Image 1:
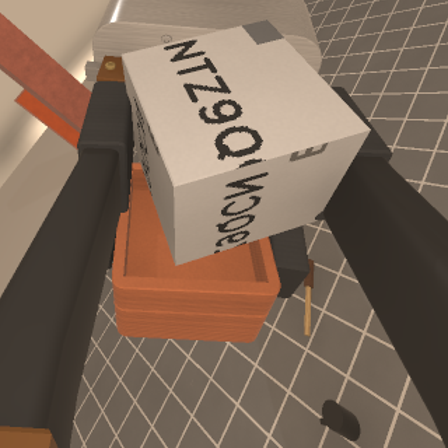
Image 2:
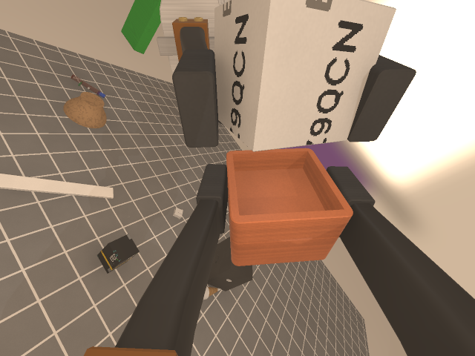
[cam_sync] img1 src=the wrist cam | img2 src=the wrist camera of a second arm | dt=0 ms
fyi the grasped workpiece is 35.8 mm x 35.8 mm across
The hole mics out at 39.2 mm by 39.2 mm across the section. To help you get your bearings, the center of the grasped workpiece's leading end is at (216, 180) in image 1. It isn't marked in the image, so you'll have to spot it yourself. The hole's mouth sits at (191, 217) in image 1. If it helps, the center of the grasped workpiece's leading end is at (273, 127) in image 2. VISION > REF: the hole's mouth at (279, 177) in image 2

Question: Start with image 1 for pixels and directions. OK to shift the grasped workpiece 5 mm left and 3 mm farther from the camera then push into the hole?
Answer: No. Swing the grasped workpiece's back end 2 degrees right and 9 degrees farther from the camera, pivoting on its leading end. Twist it 18 degrees clockwise, as seen from its back end. Then make that move, and push it straight in.
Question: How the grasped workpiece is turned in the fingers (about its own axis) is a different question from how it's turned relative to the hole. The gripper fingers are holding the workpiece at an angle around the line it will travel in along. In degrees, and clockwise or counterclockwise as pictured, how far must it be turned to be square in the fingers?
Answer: 18 degrees, clockwise
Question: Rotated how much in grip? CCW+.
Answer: +18°
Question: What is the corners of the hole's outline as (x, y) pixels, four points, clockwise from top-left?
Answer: (132, 168), (243, 172), (268, 282), (123, 276)
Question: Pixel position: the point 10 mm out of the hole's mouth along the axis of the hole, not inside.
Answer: (193, 197)
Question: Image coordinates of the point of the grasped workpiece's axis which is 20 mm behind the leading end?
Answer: (223, 133)
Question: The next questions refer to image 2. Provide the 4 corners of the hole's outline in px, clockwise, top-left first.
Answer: (232, 153), (307, 151), (344, 209), (239, 215)
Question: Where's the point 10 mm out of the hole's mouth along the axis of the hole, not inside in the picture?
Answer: (283, 158)
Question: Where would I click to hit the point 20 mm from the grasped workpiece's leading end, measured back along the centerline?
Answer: (283, 67)
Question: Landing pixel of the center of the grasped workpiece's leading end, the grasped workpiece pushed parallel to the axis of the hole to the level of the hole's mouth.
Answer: (267, 172)
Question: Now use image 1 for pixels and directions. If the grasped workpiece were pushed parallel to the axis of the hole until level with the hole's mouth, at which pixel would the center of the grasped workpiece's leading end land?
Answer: (207, 228)
